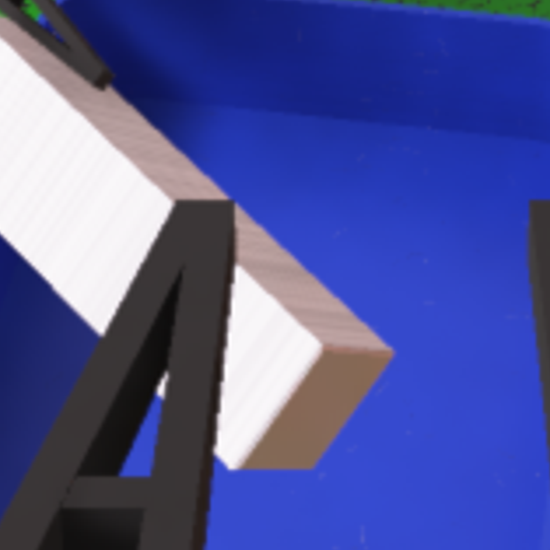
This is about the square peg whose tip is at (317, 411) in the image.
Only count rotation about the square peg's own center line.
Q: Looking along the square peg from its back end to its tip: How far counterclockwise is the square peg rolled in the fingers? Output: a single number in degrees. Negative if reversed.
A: -9
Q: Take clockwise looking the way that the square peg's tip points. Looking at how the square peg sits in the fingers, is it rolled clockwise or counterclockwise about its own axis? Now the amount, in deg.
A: Clockwise, 9°
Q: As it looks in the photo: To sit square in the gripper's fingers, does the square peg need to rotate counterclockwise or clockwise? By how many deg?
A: Clockwise, 9°
